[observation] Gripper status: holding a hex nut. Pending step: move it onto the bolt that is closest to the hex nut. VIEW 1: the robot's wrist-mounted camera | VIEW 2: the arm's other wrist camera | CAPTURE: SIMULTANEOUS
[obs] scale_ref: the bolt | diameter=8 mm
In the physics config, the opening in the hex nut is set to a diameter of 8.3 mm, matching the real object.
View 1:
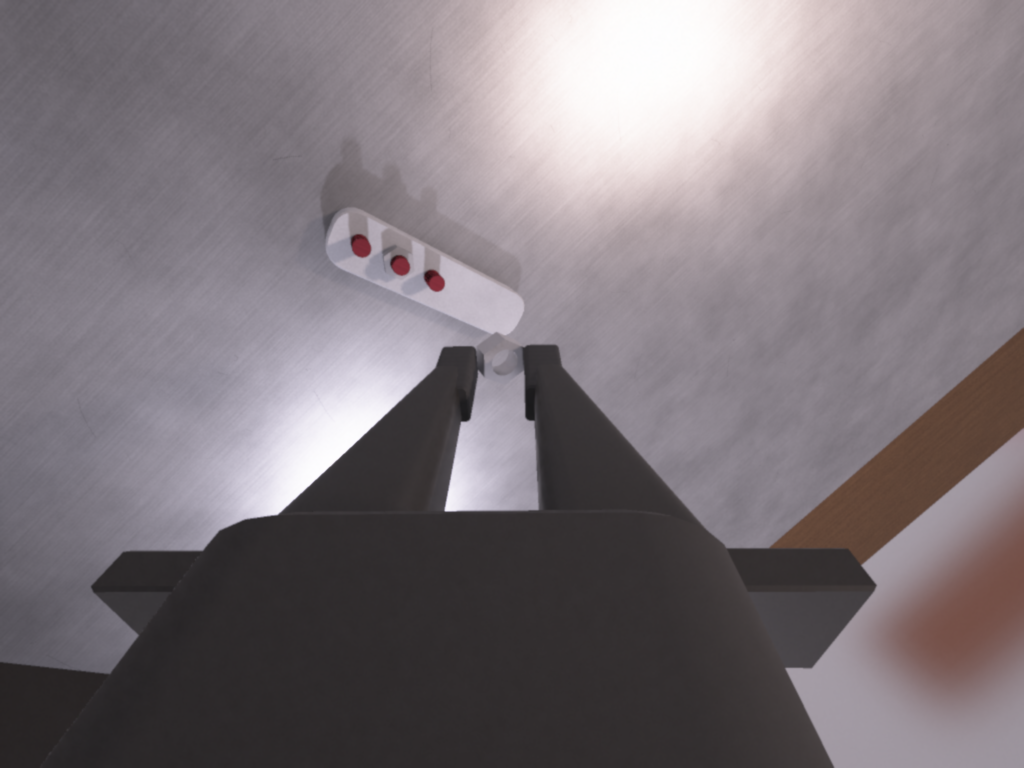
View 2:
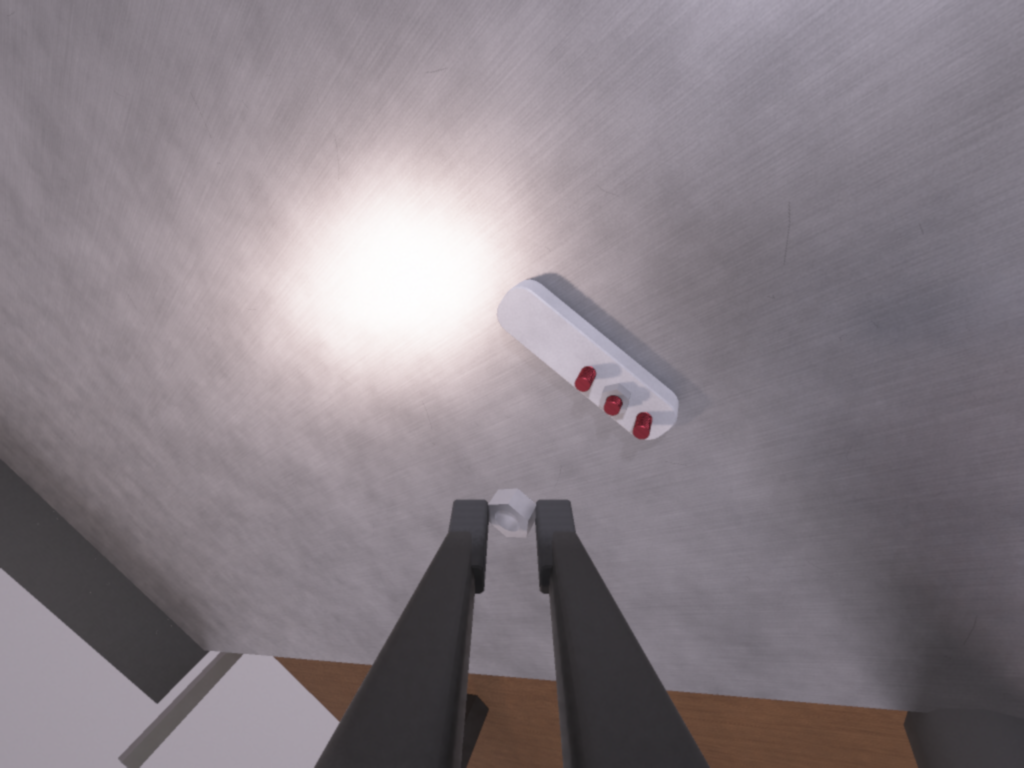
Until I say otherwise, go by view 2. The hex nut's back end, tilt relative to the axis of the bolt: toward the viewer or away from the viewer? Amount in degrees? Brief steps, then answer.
If it were straight, the hex nut would be seen about 51° from end-on
It's seen about 53° from end-on
Its back end leans 53 - 51 = 2° away from the viewer, so its leading end points toward the viewer
Answer: Away, 2°
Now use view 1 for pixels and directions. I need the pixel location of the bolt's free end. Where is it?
(437, 284)
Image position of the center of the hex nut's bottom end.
(496, 353)
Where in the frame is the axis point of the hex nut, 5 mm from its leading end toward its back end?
(502, 360)
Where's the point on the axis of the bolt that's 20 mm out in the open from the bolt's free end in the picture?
(447, 296)
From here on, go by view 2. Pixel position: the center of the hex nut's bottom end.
(516, 504)
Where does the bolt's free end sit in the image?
(582, 385)
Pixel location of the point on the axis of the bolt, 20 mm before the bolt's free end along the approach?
(570, 407)
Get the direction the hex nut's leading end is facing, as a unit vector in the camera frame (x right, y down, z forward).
[0.43, -0.47, 0.77]
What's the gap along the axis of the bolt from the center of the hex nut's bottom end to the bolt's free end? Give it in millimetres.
79.3 mm
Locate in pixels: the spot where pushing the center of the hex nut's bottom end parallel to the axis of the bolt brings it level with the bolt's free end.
(581, 383)
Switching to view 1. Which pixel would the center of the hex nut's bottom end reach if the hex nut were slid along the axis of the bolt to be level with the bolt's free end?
(438, 285)
